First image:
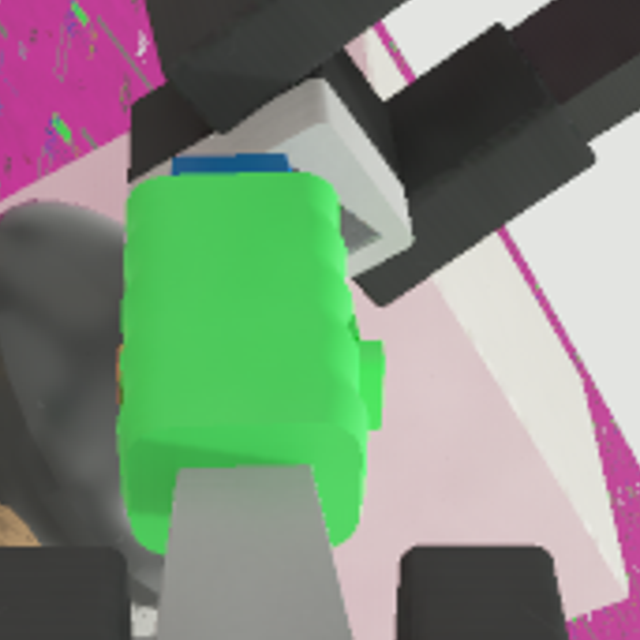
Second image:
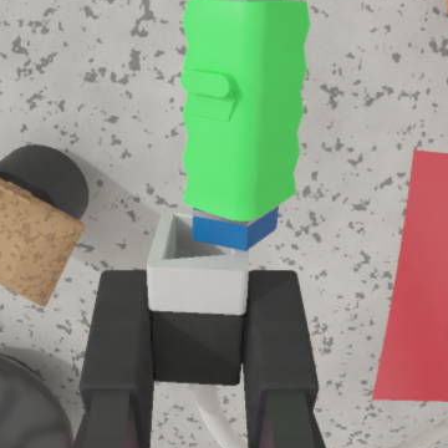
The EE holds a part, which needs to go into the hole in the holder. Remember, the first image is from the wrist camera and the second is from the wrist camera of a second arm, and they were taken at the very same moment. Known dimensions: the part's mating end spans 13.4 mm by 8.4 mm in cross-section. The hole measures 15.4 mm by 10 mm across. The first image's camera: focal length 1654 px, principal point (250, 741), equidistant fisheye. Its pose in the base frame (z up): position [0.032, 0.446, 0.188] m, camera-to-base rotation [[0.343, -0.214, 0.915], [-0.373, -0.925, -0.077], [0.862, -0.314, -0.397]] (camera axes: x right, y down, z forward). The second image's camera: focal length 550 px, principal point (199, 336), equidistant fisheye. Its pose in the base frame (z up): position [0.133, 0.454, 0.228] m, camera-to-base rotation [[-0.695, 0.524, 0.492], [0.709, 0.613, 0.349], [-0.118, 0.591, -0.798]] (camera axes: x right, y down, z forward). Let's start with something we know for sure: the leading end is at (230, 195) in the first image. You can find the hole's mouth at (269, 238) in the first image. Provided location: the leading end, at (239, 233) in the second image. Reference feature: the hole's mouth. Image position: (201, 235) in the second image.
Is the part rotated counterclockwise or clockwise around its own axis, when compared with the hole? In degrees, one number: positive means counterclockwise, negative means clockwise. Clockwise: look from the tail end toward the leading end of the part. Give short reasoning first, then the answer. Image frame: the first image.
Across its leading end, its midline runs from (156, 197) to (305, 193)
Matched to the hole, that would run from (169, 230) to (293, 159)
So it's rolled about 33° clockwise
=> -33

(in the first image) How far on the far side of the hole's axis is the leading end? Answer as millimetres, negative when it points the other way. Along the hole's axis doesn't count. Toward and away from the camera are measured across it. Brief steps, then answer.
The first image: leading end at (230, 195), hole at (269, 238)
The second image: leading end at (239, 233), hole at (201, 235)
Let g be the gap along the axis, d the offset away from the first image's camera, and s the offset to the right in the first image
s ≈ -3.0 mm
In the first image it looks -3.8 mm out along the axis: 0.56 g + 0.83 d + 0.02 s = -3.8
In the second image it looks 0.5 mm out along the axis: 0.88 g + 0.26 d - 0.39 s = 0.5
Solving: g = 0.7 mm, d = -5.0 mm
=> -5.0

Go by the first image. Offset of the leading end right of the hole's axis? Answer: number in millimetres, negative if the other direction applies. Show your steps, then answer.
Leading end at (230, 195), hole at (269, 238)
Gap along the axis ≈ 0.8 mm
Pushed straight in, it lands at (230, 190)
Its miss has a component of 36.2 px left
Scale that way ≈ 11.92 px/mm
Offset = 36.2 / 11.92 = 3.0 mm
=> -3.0

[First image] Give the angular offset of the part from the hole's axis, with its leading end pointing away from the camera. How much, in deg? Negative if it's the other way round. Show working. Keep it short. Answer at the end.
Leading end at (230, 195)
30 mm back along its center line: (242, 429)
If it were straight, that would be at (242, 429)
The difference has a component of 0.0 px away from the camera
At about 10.87 px/mm, that's 0.0 / 10.87 = 0.0 mm
Its tail end leans asin(0.0 / 30) = 0° that way
=> 0

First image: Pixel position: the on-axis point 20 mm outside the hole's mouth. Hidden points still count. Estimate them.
(281, 385)

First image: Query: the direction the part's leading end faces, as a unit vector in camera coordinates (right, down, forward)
[-0.03, -0.78, 0.62]

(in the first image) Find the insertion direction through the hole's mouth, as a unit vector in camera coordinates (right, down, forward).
[-0.03, -0.78, 0.62]

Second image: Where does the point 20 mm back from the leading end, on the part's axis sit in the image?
(245, 110)

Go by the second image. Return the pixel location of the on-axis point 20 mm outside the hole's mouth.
(203, 114)

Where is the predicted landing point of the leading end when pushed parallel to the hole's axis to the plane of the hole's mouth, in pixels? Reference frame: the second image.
(239, 237)

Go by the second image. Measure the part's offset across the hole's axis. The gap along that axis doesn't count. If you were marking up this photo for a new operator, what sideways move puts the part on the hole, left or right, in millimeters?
Left, 6.0 mm

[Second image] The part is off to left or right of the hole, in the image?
Right
